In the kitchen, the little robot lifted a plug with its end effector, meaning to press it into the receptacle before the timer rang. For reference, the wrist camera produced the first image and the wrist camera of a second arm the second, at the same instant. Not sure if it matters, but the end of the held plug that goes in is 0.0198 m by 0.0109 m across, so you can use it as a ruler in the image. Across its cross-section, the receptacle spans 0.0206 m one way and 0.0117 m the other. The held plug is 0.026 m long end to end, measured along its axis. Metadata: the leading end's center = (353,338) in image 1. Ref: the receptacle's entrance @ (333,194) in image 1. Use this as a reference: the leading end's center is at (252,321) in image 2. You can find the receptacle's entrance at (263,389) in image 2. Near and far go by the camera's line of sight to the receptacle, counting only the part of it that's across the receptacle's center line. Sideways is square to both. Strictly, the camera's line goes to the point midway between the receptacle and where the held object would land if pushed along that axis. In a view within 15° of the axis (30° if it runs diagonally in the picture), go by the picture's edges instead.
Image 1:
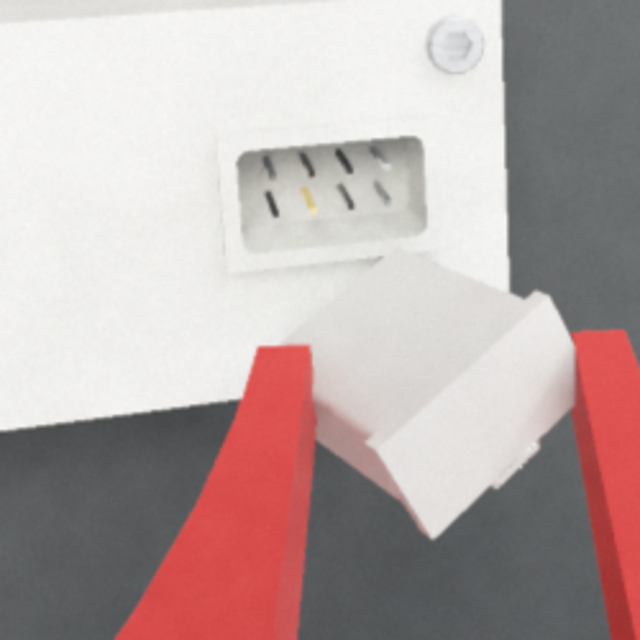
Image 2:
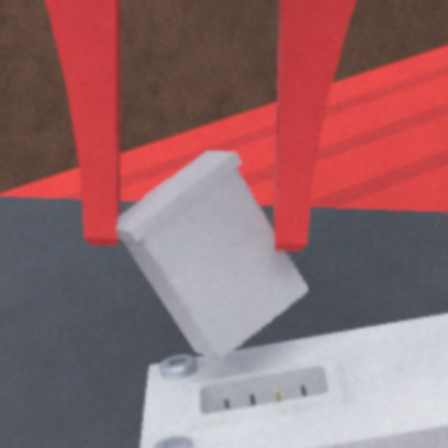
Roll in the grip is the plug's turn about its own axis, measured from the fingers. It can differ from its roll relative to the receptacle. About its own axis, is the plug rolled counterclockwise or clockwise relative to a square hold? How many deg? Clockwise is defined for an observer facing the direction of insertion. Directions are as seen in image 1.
counterclockwise, 28 deg
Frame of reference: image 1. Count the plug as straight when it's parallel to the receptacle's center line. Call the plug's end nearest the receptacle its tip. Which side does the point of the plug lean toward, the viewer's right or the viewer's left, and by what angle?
The viewer's left, 19°
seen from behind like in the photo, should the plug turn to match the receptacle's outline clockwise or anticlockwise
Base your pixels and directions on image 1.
clockwise
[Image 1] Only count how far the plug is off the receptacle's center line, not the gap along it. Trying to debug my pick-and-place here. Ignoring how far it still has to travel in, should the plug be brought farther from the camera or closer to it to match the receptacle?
Closer
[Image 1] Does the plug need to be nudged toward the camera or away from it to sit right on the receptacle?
Toward it
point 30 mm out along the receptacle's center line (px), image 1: (383,285)
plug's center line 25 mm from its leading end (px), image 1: (485,412)
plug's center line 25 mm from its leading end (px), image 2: (173,194)
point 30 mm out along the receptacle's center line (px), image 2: (228,207)
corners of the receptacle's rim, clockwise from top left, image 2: (200,386), (324,364), (329,393), (199,415)
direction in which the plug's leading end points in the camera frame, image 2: [0.49, 0.74, 0.46]
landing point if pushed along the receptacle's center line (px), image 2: (258,356)
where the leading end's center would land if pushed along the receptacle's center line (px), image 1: (343,317)
